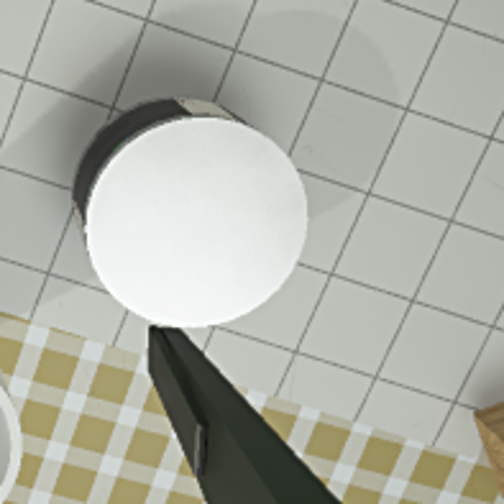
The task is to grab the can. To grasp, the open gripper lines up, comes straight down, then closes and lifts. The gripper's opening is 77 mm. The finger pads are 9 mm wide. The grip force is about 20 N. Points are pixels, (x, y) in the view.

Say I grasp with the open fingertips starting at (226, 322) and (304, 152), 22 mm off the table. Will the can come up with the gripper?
No.
